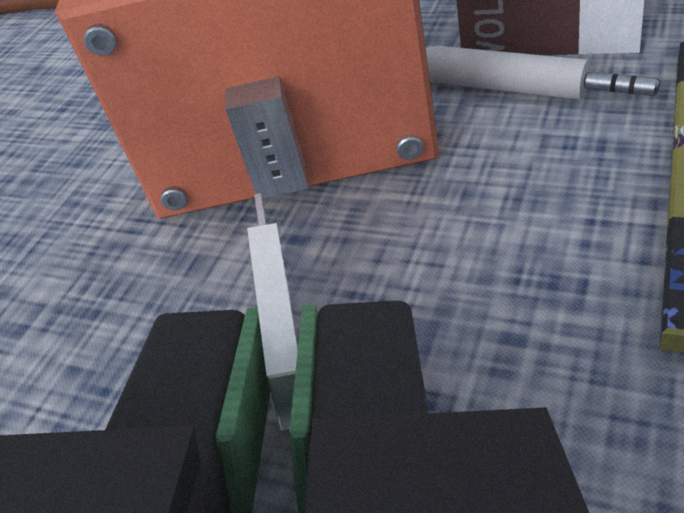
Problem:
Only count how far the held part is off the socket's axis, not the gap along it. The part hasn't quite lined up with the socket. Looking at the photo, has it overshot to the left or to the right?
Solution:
It has overshot to the left.
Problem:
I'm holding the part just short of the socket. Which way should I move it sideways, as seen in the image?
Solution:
Right.
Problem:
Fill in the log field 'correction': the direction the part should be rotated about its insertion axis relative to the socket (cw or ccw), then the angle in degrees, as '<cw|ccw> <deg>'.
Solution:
ccw 7.0
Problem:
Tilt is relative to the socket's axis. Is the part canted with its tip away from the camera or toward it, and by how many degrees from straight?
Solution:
Tip toward the camera, 5.1°
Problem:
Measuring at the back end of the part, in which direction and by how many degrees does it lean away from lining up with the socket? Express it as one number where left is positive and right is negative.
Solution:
-4.8°
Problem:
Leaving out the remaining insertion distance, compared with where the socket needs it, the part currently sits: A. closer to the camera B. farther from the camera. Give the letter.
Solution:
B
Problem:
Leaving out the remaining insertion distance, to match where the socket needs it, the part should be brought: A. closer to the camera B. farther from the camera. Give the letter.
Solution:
A
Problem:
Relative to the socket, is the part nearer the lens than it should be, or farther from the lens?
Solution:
Farther
